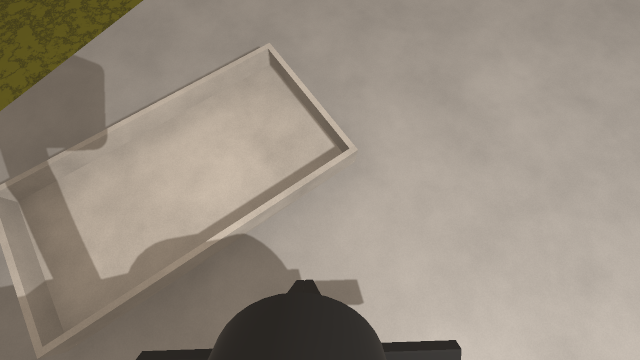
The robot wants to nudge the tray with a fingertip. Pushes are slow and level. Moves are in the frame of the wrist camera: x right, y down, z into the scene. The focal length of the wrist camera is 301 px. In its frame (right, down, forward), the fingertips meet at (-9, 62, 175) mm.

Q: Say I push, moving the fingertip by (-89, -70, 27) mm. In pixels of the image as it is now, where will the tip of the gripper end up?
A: (173, 167)

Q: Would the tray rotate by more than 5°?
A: No.

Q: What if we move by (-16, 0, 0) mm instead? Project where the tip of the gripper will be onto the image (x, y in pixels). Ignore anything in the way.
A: (277, 286)

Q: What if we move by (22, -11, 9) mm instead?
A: (341, 262)

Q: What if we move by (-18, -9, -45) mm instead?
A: (257, 301)

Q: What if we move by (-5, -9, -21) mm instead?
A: (292, 282)

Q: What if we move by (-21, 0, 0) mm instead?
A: (269, 286)
